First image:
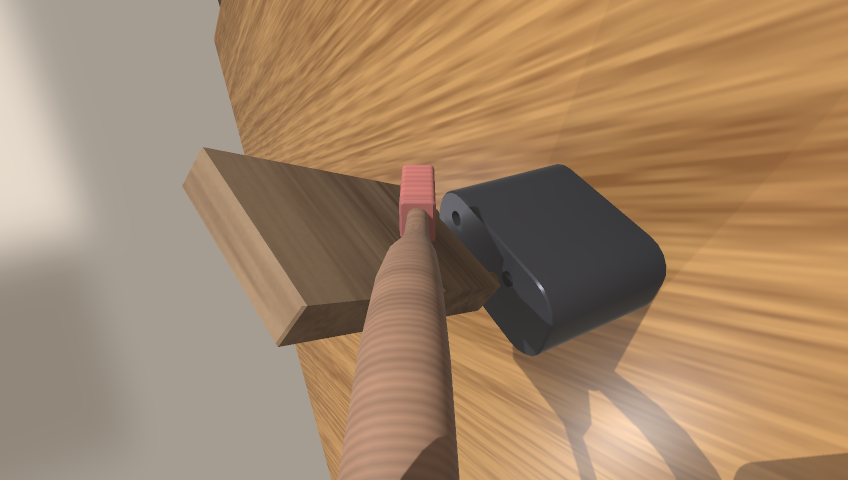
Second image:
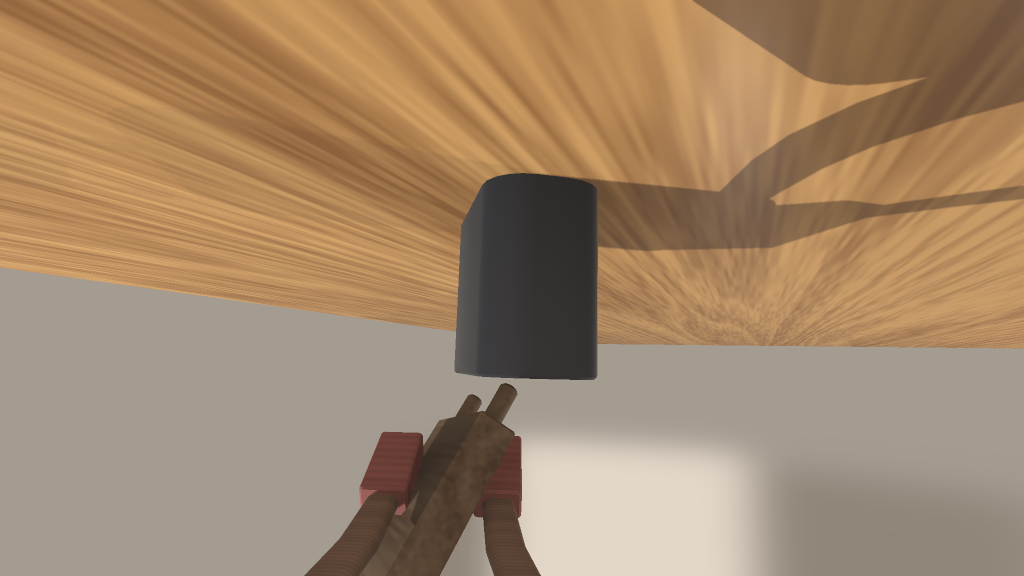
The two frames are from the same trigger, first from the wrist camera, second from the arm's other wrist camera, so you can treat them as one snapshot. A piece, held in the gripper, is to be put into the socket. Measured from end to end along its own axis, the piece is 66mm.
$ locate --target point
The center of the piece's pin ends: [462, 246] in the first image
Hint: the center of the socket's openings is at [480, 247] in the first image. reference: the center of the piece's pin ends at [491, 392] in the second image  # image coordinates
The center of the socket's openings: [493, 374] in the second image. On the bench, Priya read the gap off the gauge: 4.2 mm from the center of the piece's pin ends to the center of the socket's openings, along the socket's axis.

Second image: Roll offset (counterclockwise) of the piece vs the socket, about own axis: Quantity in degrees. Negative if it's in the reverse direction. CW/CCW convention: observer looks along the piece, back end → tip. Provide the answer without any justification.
-5
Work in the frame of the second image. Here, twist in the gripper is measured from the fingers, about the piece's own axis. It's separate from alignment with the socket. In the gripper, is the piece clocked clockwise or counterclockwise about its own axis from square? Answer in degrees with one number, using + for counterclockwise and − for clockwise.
-24
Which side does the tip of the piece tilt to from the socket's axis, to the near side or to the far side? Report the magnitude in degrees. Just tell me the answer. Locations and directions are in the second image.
far side, 20 degrees
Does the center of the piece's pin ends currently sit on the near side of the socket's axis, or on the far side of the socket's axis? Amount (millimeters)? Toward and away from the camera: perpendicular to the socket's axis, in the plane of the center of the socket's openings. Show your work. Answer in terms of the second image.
The second image: tip at [491, 392], socket at [493, 374]
The first image: tip at [462, 246], socket at [480, 247]
Let g be the gap along the axis, d the offset away from the second image's camera, and s the offset to the right in the second image
s ≈ -0.2 mm
In the second image it looks 4.1 mm out along the axis: 1.0 g - 0.02 d = 4.1
In the first image it looks -1.5 mm across the axis (down is positive): -0.64 d + 0.77 s = -1.5
Solving: g = 4.1 mm, d = 2.1 mm
Answer: far side, 2.1 mm
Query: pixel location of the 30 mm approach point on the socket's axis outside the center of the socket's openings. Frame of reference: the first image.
[373, 281]
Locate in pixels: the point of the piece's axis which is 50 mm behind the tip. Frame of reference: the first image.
[315, 241]
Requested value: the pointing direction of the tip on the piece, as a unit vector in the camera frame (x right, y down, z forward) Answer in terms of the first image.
[0.57, 0.03, 0.82]
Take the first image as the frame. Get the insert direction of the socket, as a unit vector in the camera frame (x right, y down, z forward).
[0.87, -0.26, 0.42]
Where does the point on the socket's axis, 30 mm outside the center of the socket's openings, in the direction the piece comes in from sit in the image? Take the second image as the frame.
[488, 512]
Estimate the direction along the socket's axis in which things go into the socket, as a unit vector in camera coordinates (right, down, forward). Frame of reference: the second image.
[0.03, -0.99, 0.15]
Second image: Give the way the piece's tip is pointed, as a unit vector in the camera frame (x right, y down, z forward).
[0.48, -0.76, 0.44]
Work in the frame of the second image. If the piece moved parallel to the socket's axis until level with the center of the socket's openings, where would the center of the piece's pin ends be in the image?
[492, 374]
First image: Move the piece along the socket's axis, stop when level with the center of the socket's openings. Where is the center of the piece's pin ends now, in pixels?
[475, 242]
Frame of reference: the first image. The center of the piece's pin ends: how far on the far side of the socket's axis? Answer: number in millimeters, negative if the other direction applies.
1.5
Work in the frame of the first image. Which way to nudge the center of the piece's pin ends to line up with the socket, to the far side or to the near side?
near side
